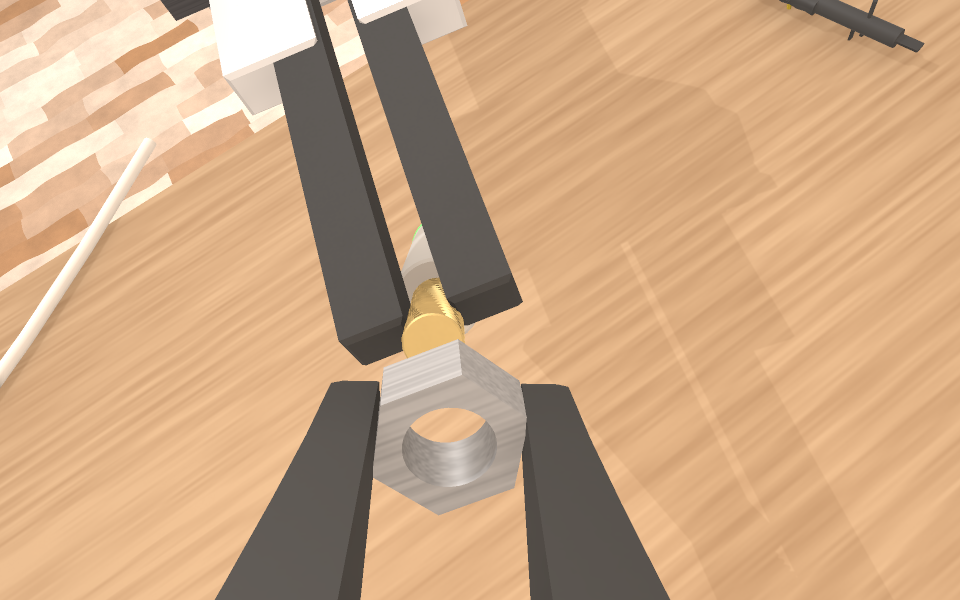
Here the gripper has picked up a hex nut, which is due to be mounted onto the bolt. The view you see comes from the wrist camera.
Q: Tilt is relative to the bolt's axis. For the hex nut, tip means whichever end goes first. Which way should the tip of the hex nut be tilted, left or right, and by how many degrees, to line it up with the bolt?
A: Right, 3 degrees

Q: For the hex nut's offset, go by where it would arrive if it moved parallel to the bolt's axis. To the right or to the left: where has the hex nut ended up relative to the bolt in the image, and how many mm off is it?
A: To the right, 2.5 mm

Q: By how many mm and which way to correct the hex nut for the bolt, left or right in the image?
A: 2.5 mm left

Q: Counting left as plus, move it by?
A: 2.5 mm

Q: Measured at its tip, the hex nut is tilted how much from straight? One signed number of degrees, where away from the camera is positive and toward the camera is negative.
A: -11°

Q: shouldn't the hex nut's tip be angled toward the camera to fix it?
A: no

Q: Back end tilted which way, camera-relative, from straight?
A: Away from the camera.
